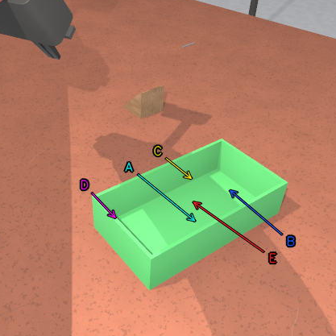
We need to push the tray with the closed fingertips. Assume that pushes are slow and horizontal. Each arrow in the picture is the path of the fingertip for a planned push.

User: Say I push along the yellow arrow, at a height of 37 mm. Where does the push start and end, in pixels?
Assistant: From [166, 158] to [191, 178]

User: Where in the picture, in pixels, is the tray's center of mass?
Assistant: [189, 209]

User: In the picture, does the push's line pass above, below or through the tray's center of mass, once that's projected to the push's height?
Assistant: Above it

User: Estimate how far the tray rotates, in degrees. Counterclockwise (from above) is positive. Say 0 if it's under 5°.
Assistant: -11
